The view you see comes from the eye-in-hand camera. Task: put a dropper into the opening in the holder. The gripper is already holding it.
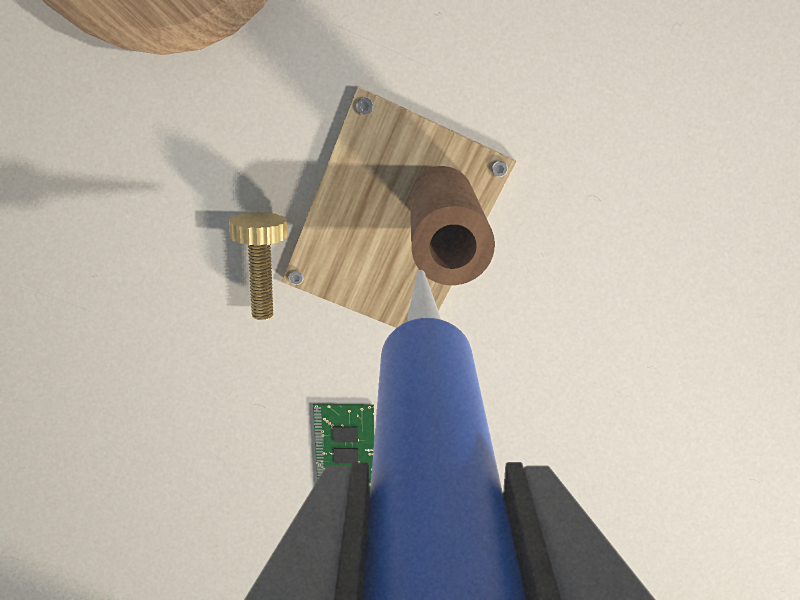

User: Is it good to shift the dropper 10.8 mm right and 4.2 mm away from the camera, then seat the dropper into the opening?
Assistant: Yes. It's already straight, so go ahead.

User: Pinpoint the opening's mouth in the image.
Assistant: [453, 246]

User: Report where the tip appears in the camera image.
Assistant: [420, 273]

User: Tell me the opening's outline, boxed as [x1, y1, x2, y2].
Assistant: [429, 224, 476, 268]

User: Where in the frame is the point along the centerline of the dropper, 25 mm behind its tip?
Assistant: [423, 312]

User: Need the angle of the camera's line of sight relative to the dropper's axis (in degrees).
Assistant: 22

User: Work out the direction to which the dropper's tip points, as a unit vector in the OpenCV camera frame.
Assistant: [0.00, -0.41, 0.91]

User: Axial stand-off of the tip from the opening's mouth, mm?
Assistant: 29.8 mm

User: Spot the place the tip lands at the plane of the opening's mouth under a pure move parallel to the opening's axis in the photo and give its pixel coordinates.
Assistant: [418, 240]

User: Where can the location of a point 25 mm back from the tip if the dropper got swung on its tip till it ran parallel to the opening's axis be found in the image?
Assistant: [423, 312]

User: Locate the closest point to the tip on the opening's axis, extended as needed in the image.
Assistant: [461, 281]
